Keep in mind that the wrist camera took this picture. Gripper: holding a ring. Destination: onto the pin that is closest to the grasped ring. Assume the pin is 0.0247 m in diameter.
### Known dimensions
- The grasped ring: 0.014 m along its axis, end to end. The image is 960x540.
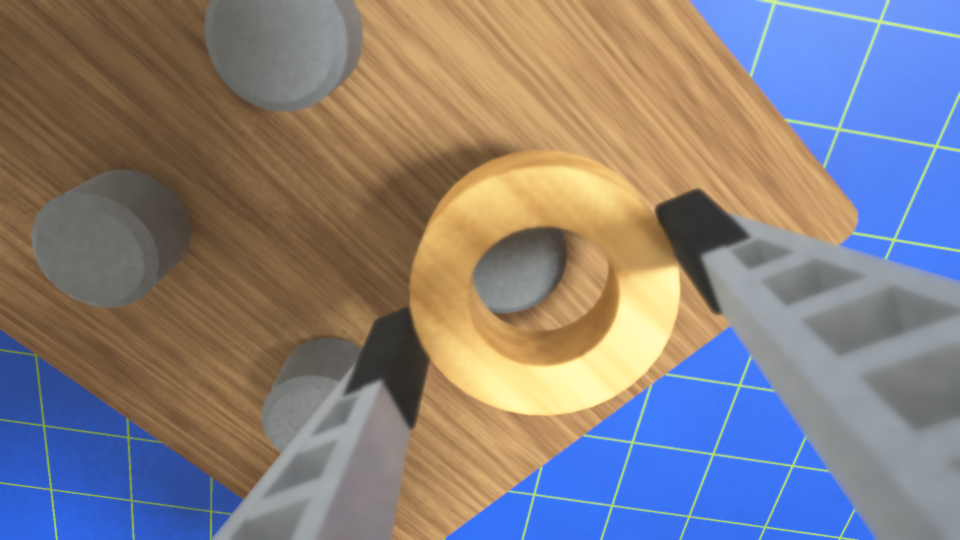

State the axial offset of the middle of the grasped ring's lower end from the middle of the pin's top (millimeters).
4.7 mm
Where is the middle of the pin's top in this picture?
(504, 261)
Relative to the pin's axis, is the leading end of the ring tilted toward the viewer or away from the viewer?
Away
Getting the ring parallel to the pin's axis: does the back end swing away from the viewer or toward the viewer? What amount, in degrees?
Away, 4°
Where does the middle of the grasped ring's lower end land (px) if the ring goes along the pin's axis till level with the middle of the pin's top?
(538, 259)
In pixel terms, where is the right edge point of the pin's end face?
(557, 255)
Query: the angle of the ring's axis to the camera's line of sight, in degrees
21°
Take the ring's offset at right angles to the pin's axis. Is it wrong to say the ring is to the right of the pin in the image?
No
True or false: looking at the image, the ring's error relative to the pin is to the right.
True
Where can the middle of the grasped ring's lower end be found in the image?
(539, 269)
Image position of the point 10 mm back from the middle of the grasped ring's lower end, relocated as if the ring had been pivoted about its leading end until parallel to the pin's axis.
(543, 293)
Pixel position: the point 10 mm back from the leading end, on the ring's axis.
(542, 289)
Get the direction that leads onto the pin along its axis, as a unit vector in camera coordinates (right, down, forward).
[0.01, -0.40, 0.92]
